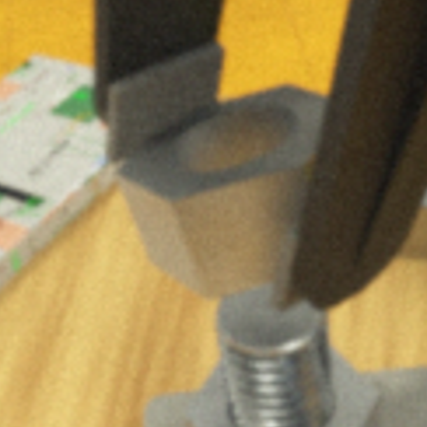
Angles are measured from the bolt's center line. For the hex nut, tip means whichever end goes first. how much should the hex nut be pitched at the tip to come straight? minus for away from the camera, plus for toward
-11.9°
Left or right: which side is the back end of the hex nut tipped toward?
Left
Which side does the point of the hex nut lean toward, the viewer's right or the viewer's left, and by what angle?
The viewer's right, 10.0°
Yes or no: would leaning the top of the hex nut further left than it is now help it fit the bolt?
no
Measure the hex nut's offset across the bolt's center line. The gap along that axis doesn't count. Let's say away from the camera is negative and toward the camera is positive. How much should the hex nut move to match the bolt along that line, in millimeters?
-3.4 mm
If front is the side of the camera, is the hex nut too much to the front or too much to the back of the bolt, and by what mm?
Too much to the front, 3.4 mm.
